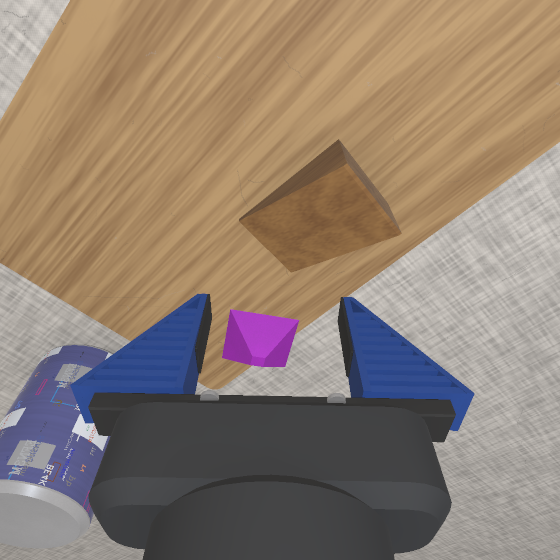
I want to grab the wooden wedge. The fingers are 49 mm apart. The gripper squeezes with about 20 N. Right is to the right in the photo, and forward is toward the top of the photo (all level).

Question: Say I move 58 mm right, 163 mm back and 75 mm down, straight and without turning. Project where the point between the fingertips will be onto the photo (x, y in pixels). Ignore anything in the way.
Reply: (354, 412)

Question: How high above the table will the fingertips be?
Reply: 24 mm

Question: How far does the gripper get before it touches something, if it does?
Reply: All the way

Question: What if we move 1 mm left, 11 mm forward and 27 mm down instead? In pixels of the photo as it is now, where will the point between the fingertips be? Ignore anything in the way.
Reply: (272, 248)

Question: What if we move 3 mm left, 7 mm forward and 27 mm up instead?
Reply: (265, 342)
